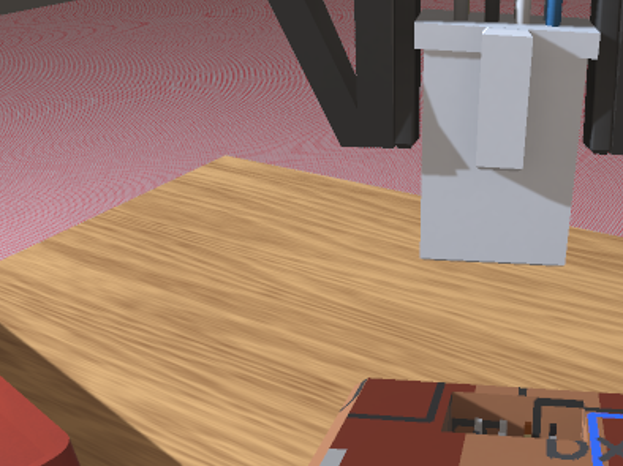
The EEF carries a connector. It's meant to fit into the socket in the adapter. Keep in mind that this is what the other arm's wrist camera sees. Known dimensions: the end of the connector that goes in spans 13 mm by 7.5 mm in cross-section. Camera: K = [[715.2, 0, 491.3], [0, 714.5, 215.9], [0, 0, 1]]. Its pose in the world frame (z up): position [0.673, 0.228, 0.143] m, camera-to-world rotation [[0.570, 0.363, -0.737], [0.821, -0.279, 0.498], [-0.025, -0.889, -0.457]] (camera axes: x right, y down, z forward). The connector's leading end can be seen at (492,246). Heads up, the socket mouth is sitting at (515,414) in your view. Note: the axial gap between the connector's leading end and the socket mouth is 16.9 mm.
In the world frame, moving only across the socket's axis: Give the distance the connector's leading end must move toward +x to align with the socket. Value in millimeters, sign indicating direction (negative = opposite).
2.4
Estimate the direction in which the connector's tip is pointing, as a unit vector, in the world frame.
[0.00, -0.10, -0.99]
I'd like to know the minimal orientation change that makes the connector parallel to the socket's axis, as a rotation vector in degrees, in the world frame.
[-5, -10, 1]
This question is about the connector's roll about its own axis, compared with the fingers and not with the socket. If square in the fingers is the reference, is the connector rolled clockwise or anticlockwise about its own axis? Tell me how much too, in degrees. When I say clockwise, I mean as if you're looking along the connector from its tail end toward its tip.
0°
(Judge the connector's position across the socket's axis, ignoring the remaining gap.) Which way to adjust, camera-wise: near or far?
Near.
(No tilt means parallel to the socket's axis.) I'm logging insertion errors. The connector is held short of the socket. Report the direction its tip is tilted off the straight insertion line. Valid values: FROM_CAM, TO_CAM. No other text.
FROM_CAM
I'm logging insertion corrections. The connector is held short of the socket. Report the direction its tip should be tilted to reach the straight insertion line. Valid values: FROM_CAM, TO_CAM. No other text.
TO_CAM
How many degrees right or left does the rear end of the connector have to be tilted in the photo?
2° left.
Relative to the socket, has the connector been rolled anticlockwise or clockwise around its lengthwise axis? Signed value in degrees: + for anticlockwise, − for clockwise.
5
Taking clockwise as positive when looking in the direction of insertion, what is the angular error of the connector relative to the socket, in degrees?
-5°
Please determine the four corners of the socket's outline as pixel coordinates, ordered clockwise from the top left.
(452,391), (583,399), (588,441), (440,431)
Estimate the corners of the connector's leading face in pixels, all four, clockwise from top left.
(426,226), (557,232), (564,268), (419,261)
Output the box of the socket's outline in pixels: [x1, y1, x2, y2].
[440, 391, 588, 441]
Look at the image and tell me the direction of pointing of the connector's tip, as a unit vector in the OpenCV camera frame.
[-0.06, 0.91, 0.40]
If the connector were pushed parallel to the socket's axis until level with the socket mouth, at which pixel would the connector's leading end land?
(486,409)
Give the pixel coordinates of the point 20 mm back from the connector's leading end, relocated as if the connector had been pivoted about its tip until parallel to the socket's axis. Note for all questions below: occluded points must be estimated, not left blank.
(499,27)
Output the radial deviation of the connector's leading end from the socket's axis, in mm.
3.0 mm
